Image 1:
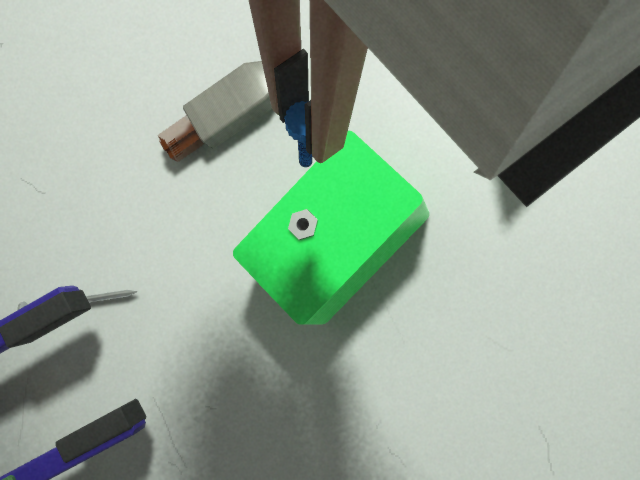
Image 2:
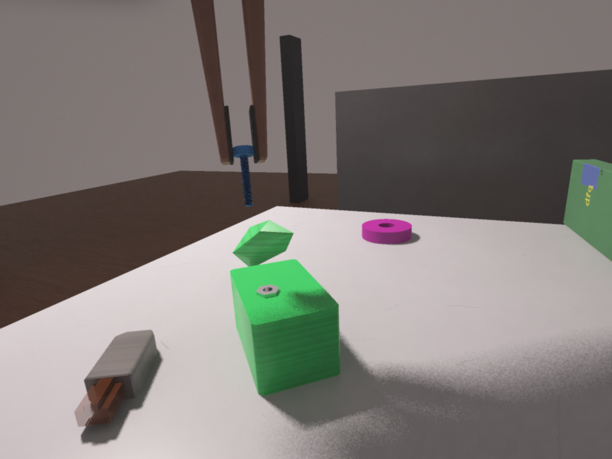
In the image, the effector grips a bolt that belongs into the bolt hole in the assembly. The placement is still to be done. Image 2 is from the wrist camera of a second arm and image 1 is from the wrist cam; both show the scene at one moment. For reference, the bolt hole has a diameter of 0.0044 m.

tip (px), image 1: (305, 161)
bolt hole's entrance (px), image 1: (302, 224)
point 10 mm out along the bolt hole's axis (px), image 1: (294, 219)
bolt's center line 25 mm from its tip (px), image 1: (304, 121)
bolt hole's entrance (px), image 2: (267, 289)
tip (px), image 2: (248, 205)
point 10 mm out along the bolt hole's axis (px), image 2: (265, 268)
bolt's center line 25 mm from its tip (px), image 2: (243, 150)
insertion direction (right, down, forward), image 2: [0.05, 0.96, 0.28]
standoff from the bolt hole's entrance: 34.7 mm
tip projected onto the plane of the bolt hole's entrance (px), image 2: (255, 276)
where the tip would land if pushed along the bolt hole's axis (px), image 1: (331, 185)
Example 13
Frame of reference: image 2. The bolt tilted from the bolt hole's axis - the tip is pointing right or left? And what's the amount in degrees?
right, 1°
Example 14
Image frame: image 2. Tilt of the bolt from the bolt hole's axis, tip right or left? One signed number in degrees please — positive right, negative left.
1
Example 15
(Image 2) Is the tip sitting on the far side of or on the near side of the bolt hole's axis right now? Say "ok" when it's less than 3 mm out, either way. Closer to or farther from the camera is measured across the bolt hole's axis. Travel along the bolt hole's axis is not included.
far side
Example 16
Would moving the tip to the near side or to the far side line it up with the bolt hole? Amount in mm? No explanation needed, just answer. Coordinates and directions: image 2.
near side, 15.5 mm
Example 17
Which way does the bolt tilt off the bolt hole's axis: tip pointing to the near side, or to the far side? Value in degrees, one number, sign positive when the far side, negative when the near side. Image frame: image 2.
-17
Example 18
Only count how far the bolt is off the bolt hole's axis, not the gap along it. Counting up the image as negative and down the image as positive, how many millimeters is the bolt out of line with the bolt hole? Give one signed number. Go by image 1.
-12.8 mm
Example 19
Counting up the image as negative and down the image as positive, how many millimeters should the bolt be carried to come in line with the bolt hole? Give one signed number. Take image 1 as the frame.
+12.8 mm
